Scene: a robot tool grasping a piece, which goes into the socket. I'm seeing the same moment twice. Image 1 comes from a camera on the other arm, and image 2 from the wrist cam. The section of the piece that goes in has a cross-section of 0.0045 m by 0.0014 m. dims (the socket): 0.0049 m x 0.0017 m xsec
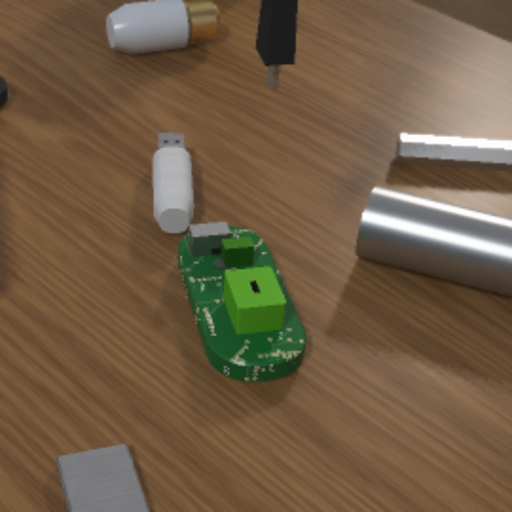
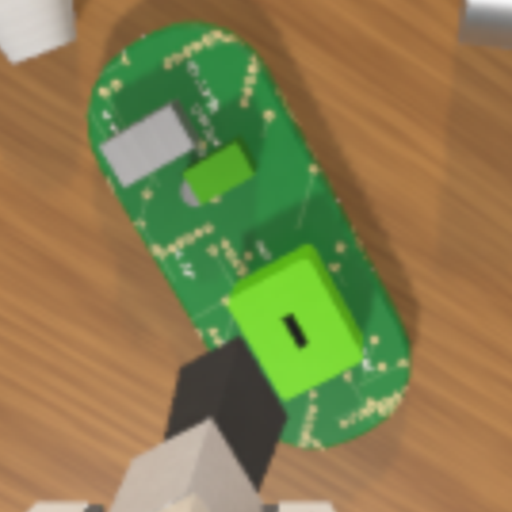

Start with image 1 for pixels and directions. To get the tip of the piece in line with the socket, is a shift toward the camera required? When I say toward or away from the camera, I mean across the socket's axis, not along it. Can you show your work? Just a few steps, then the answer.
Image 1: tip at [272, 86], socket at [254, 286]
Image 2: tip at [241, 367], socket at [295, 331]
Let g be the gap along the axis, d the offset away from image 1's camera, and s the offset to the right in image 1
s ≈ 0.0 mm
In image 1 it looks 45.0 mm out along the axis: 0.79 g + 0.61 d = 45.0
In image 2 it looks 4.6 mm out along the axis: 0.29 g - 0.87 d - 0.39 s = 4.6
Solving: g = 48.5 mm, d = 10.9 mm
Answer: yes
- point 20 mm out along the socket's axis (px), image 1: [260, 220]
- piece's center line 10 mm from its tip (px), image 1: [275, 44]
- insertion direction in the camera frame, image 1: [-0.03, 0.71, 0.70]
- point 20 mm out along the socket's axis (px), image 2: [285, 378]
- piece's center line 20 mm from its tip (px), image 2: [219, 439]
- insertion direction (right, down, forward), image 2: [0.02, -0.46, 0.89]
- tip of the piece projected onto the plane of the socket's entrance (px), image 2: [277, 251]
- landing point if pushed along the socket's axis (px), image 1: [257, 261]
